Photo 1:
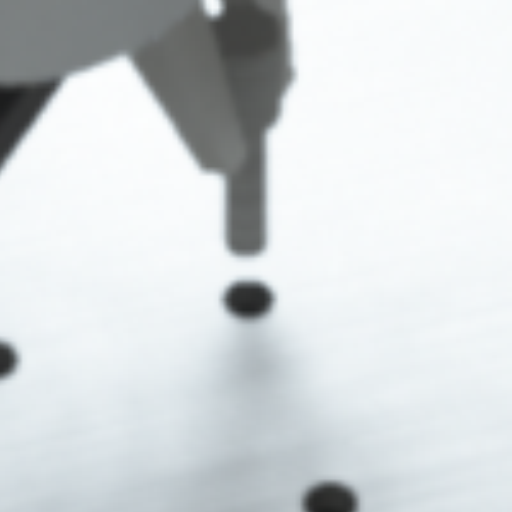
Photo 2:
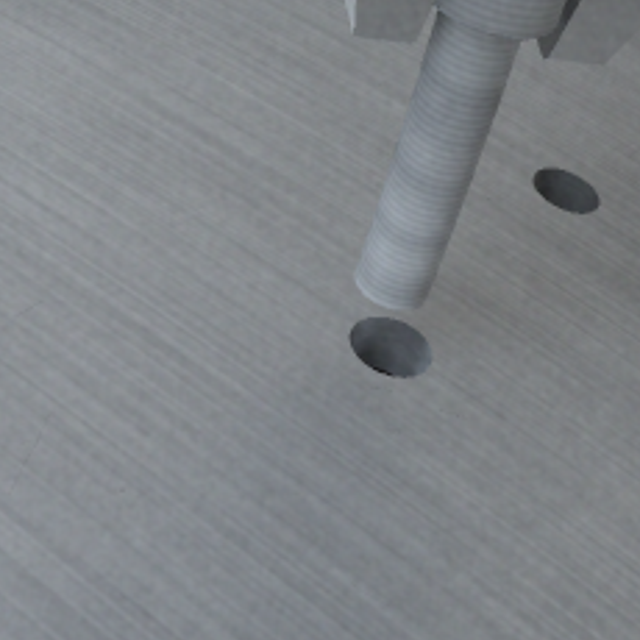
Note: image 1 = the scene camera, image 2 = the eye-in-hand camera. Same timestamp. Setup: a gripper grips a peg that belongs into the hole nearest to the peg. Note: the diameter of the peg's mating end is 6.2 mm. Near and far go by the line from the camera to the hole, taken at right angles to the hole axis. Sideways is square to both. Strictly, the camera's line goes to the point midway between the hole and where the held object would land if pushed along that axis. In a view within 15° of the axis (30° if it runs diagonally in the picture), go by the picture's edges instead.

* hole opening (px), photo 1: [248, 298]
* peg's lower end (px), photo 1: [246, 241]
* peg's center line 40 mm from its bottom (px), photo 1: [242, 39]
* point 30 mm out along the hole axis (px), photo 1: [248, 153]
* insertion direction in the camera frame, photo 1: [0.00, 0.70, 0.72]
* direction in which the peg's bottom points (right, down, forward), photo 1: [0.02, 0.70, 0.71]
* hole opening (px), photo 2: [391, 346]
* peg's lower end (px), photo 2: [391, 284]
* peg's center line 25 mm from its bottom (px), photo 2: [482, 17]
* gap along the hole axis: 8.2 mm
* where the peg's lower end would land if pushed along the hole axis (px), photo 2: [364, 358]
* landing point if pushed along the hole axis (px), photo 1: [246, 280]

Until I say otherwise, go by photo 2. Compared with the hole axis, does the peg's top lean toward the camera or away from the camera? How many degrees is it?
0°

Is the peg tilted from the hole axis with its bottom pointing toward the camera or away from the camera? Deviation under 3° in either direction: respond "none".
none

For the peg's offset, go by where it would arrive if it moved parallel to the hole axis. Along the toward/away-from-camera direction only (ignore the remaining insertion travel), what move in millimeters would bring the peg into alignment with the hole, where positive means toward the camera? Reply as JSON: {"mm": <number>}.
{"mm": -2.7}
